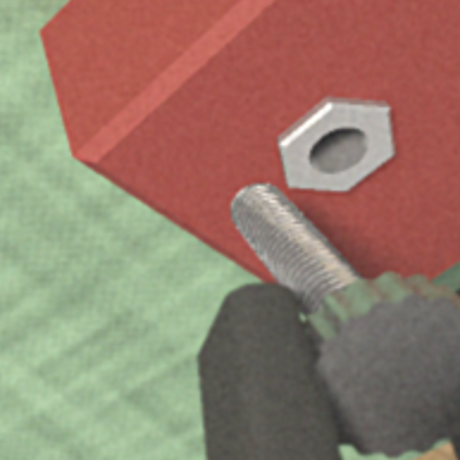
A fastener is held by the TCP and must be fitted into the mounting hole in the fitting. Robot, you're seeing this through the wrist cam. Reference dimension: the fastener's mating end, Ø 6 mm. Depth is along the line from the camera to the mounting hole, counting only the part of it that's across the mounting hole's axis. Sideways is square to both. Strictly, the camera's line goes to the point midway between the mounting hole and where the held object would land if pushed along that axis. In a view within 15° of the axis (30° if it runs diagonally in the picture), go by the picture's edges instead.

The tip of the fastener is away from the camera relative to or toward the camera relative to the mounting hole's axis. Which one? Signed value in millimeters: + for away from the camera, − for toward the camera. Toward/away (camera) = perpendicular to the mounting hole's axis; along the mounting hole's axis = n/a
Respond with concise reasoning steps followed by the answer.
Tip at (256, 207), mounting hole at (338, 150)
Gap along the axis ≈ 11.6 mm
Pushed straight in, it lands at (230, 143)
Its miss has a component of 51.7 px toward the camera
Scale that way ≈ 6.45 px/mm
Offset = 51.7 / 6.45 = 8.0 mm
=> -8.0

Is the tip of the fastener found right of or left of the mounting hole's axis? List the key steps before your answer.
Tip at (256, 207), mounting hole at (338, 150)
Gap along the axis ≈ 11.6 mm
Pushed straight in, it lands at (230, 143)
Its miss has a component of 95.3 px left
Scale that way ≈ 9.41 px/mm
Offset = 95.3 / 9.41 = 10.1 mm
=> left

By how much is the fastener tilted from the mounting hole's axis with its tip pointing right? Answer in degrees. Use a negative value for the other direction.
-8

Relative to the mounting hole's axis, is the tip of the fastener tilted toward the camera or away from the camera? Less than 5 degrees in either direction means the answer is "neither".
away

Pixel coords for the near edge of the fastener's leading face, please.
(245, 186)

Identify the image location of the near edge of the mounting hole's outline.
(330, 131)
